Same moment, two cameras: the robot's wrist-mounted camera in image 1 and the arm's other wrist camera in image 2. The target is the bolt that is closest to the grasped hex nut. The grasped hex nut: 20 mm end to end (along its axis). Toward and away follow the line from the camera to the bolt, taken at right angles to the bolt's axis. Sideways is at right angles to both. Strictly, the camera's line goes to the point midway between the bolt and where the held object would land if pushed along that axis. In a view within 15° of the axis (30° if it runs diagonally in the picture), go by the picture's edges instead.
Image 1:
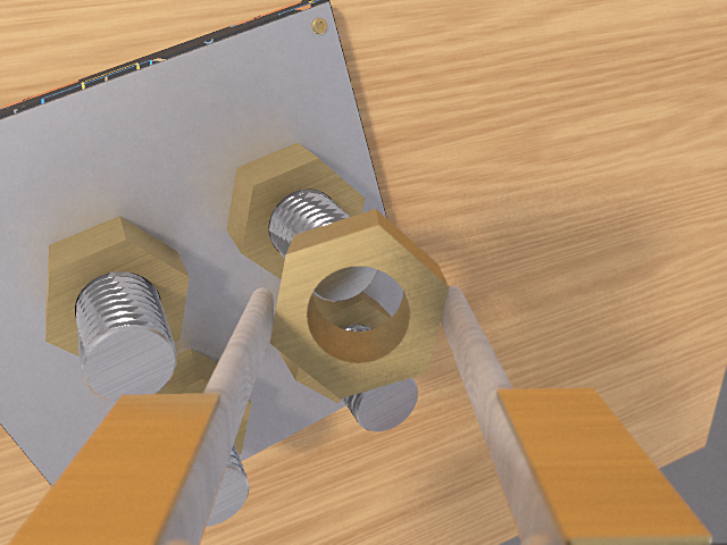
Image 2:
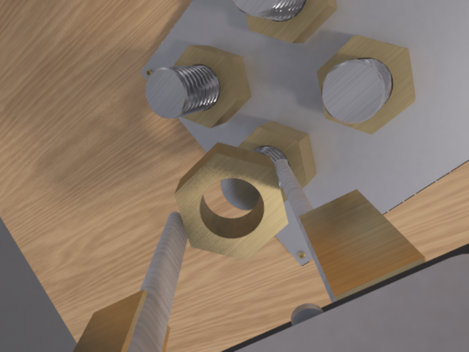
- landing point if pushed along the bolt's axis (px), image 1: (341, 271)
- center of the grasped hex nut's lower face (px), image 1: (358, 289)
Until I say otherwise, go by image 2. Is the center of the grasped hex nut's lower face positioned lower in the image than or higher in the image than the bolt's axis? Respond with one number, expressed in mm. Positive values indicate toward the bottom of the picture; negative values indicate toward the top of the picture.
-1
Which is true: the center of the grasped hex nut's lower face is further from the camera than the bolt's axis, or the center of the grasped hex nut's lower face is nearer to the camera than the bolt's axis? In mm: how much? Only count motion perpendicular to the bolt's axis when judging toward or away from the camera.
nearer, 1 mm
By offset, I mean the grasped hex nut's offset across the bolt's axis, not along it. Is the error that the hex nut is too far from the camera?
No
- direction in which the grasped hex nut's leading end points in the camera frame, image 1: [-0.01, -0.28, 0.96]
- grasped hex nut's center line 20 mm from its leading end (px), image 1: (358, 315)
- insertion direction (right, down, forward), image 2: [0.42, -0.28, 0.86]
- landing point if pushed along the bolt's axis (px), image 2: (242, 183)
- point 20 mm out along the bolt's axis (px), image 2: (222, 202)
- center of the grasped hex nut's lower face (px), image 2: (231, 191)
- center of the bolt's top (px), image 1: (343, 265)
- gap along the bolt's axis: 11 mm
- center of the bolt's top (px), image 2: (242, 187)
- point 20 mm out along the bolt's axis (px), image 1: (374, 297)
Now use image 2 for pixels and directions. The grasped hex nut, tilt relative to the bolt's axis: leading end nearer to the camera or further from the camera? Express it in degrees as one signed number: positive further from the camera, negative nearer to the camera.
21
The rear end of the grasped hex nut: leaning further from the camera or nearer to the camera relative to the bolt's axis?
nearer
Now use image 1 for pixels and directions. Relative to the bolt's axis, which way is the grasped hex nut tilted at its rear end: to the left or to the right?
left
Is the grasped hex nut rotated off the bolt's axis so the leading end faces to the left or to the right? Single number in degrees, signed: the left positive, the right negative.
-12
